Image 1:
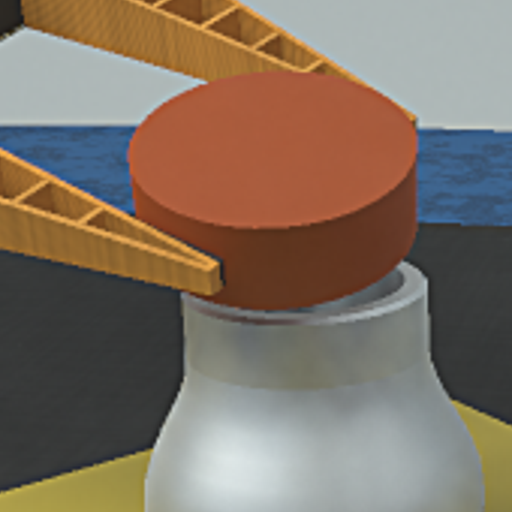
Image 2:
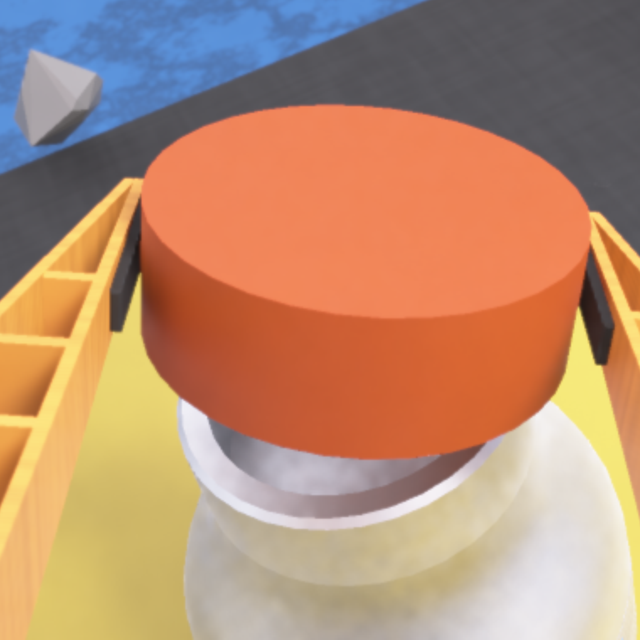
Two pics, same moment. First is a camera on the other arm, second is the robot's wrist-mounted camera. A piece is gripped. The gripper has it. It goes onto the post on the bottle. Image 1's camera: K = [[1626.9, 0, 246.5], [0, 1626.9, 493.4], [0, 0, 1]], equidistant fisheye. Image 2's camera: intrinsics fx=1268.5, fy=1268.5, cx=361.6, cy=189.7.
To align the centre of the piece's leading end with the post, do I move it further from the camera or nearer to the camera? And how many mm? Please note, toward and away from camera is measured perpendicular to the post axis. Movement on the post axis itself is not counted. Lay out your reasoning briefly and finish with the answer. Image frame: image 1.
Image 1: lower end at [277, 223], post at [304, 281]
Image 2: lower end at [355, 324], post at [347, 372]
Let g be the gap along the axis, d the offset away from image 1's camera, and s the offset to the right in image 1
s ≈ -5.0 mm
In image 1 it looks 12.5 mm out along the axis: 0.96 g + 0.29 d = 12.5
In image 2 it looks 3.1 mm across the axis (right is positive): -0.88 d - 0.48 s = 3.1
Solving: g = 13.3 mm, d = -0.8 mm
So: further, 0.8 mm
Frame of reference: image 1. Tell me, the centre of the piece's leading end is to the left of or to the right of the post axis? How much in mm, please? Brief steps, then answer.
Lower end at [277, 223], post at [304, 281]
Gap along the axis ≈ 13.3 mm
Pushed straight on, it lands at [280, 284]
Its miss has a component of 23.6 px to the left
Scale that way ≈ 4.71 px/mm
Offset = 23.6 / 4.71 = 5.0 mm
So: left, 5.0 mm
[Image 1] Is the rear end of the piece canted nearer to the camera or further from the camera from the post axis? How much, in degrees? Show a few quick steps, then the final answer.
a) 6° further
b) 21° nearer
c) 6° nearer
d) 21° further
If it were straight, the piece would be seen about 75° from end-on
It's seen about 54° from end-on
Its rear end leans 75 - 54 = 21° nearer to the camera, so its lower end points further from the camera
So: b
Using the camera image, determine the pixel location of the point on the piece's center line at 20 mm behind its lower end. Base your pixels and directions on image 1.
[272, 144]
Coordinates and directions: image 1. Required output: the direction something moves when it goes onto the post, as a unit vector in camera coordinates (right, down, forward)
[0.06, 0.91, 0.41]
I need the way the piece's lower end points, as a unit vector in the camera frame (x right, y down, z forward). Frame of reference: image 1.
[0.06, 0.70, 0.71]
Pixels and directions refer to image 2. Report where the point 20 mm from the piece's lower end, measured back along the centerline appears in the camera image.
[367, 196]
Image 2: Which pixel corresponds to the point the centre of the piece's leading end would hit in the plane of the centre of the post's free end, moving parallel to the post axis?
[373, 385]
